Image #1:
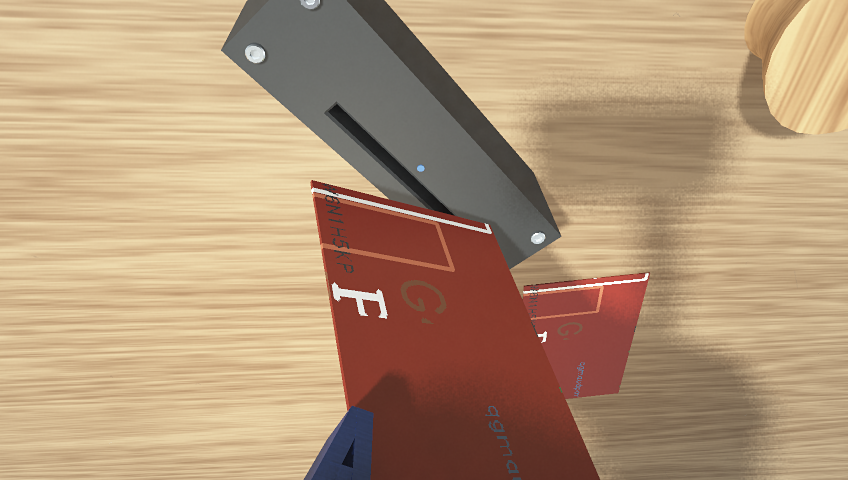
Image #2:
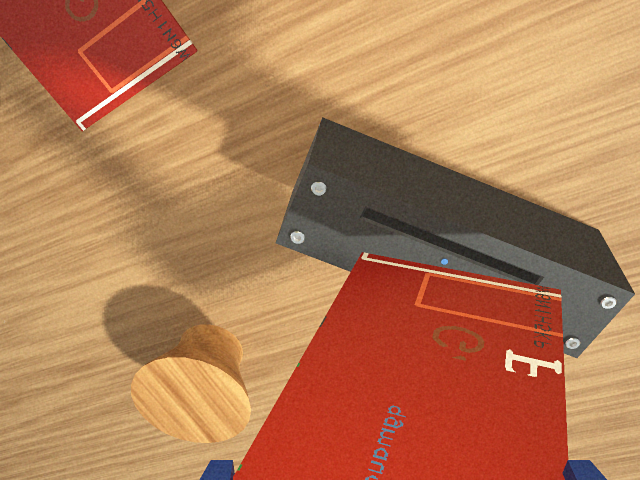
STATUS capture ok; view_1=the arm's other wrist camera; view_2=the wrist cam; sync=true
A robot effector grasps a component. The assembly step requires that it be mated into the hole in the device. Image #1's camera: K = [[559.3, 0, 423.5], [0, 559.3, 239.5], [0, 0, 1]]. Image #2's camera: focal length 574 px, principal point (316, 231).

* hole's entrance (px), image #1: (406, 178)
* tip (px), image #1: (408, 205)
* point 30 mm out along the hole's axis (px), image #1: (414, 248)
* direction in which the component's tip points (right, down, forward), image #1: [-0.24, -0.74, 0.63]
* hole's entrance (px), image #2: (452, 248)
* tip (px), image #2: (456, 270)
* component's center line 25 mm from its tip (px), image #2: (442, 322)
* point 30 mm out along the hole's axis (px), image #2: (462, 314)
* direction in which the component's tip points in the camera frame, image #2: [0.33, -0.44, 0.84]
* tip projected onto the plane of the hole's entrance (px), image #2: (452, 247)
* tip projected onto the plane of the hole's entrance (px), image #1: (405, 179)
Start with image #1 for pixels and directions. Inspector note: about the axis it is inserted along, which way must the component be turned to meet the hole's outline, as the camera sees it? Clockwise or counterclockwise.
clockwise
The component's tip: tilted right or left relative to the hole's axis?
left
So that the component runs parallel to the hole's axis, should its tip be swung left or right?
right
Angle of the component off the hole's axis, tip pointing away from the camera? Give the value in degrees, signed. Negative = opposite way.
-10.5
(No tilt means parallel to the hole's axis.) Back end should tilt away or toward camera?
toward
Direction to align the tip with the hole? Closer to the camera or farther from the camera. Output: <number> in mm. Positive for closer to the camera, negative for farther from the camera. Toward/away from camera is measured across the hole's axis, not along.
0
